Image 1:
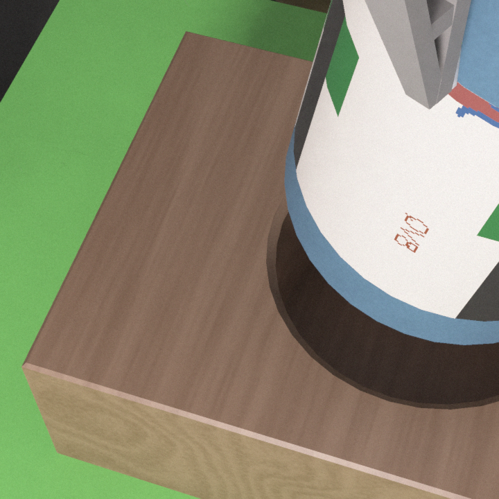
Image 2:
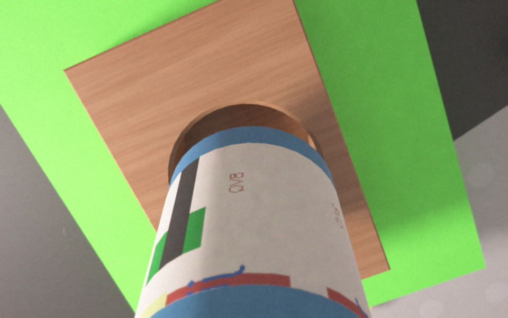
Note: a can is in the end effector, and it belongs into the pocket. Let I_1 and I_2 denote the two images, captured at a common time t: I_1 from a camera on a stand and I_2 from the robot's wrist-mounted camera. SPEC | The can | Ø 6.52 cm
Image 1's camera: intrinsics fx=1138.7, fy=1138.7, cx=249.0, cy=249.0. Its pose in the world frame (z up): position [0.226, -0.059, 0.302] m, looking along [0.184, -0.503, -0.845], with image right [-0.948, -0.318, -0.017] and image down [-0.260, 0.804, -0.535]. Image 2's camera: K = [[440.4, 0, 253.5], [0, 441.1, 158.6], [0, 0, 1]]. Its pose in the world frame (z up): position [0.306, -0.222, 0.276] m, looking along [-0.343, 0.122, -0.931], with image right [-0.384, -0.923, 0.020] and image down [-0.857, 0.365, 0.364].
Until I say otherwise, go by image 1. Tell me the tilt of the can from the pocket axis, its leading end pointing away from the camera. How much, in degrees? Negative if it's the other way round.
5.2

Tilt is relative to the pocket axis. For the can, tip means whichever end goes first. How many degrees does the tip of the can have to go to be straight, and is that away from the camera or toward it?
5.2°, toward the camera

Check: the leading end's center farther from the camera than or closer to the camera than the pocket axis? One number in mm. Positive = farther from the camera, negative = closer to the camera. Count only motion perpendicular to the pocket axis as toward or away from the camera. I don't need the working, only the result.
2.2

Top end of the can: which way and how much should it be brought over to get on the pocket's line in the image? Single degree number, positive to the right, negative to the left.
-9.3°

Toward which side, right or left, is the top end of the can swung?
right
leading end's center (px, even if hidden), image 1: [445, 193]
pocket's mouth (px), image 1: [431, 257]
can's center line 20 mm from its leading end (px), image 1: [474, 143]
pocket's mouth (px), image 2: [247, 177]
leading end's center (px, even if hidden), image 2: [252, 195]
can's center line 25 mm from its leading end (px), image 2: [252, 238]
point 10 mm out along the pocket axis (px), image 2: [247, 186]
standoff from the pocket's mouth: 20.6 mm
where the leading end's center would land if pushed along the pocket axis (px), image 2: [251, 175]
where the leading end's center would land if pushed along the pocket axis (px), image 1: [432, 249]
